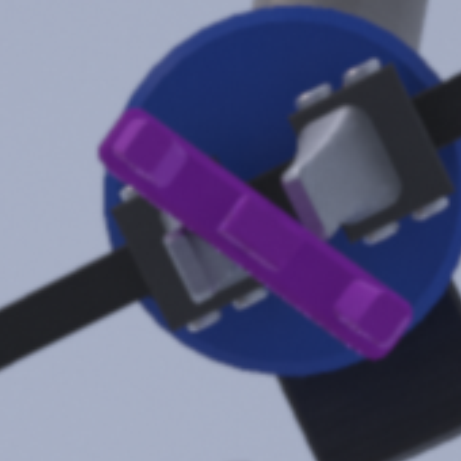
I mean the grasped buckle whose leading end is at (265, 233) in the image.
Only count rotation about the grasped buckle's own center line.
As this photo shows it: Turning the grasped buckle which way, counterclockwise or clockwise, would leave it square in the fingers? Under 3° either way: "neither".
Clockwise
